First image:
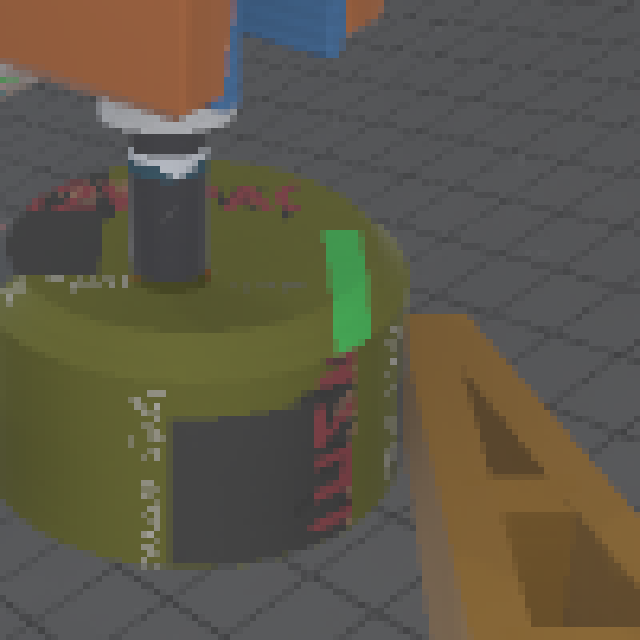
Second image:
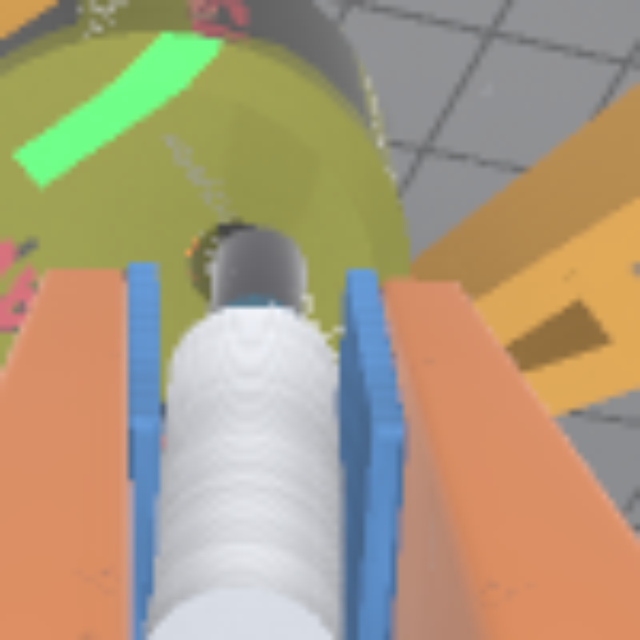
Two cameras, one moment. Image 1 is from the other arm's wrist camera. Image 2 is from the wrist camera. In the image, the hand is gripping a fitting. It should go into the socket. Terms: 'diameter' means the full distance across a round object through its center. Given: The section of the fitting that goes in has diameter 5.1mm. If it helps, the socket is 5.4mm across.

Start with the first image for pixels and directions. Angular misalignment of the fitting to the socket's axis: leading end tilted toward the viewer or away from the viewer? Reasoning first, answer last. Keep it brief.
If it were straight, the fitting would be seen about 62° from end-on
It's seen about 67° from end-on
Its tail end leans 67 - 62 = 5° away from the viewer, so its leading end points toward the viewer
Final answer: Toward

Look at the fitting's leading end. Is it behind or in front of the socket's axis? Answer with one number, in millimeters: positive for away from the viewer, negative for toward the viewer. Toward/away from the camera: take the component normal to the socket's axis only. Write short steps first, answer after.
The first image: leading end at (169, 267), socket at (172, 274)
The second image: leading end at (259, 266), socket at (236, 266)
Let g be the gap along the axis, d the offset away from the first image's camera, and s the offset to the right in the first image
s ≈ -0.2 mm
In the first image it looks 0.4 mm out along the axis: 0.88 g + 0.48 d = 0.4
In the second image it looks 1.2 mm across the axis (right is positive): -0.85 d - 0.53 s = 1.2
Solving: g = 1.2 mm, d = -1.3 mm
Final answer: -1.3

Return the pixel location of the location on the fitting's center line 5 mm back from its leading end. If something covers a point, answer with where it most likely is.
(168, 194)

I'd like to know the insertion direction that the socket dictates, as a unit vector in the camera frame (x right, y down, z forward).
[0.00, 0.92, 0.38]

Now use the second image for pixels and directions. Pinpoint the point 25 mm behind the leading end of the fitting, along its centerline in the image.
(246, 573)

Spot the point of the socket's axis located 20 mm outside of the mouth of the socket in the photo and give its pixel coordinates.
(255, 476)

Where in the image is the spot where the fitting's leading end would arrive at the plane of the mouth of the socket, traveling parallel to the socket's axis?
(258, 255)

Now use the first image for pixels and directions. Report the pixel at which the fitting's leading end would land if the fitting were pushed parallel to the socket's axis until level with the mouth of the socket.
(169, 283)

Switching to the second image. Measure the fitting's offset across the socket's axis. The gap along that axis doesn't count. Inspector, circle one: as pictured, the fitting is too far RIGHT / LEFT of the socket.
Right

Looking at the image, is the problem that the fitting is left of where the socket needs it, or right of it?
It's right of it.
